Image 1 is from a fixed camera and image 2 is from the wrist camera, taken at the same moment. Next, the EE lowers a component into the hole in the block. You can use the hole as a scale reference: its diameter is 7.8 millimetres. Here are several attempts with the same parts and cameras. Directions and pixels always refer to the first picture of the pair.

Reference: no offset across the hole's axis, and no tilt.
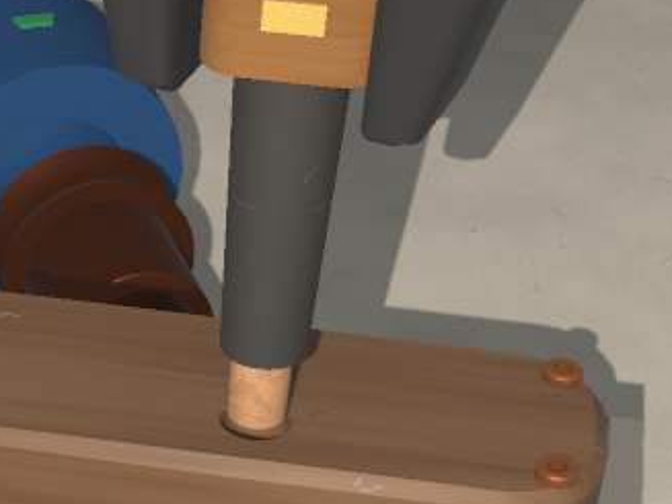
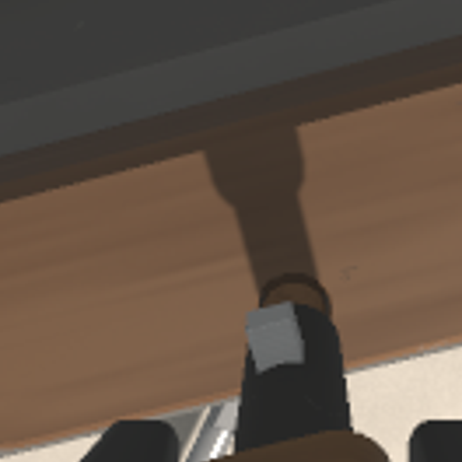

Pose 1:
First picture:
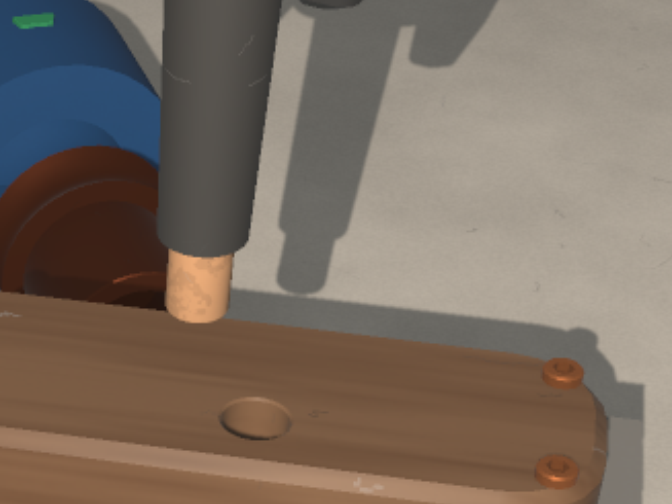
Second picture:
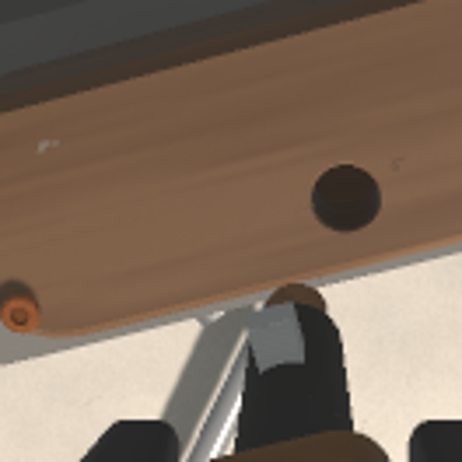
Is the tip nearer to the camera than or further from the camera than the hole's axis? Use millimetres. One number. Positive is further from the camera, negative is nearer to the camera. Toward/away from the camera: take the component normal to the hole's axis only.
-4
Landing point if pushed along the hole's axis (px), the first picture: (185, 436)

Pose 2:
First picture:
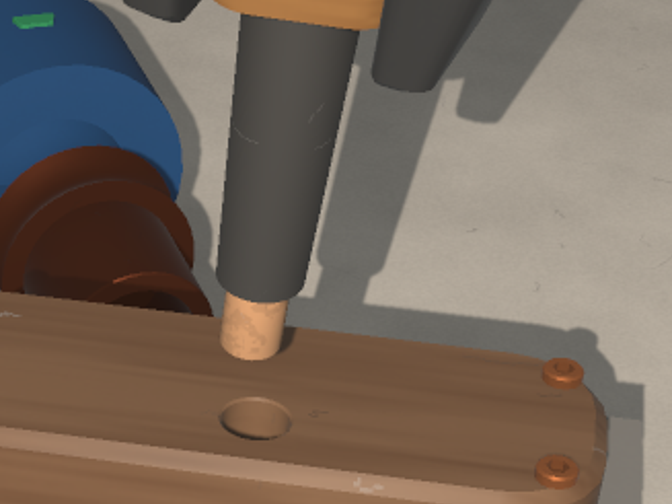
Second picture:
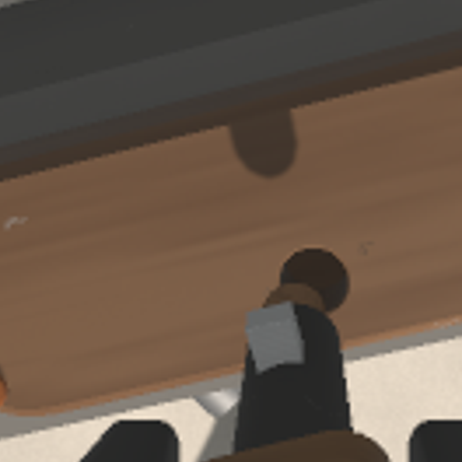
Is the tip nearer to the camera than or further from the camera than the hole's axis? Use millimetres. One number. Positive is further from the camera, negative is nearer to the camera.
0
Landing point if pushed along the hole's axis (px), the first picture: (242, 415)
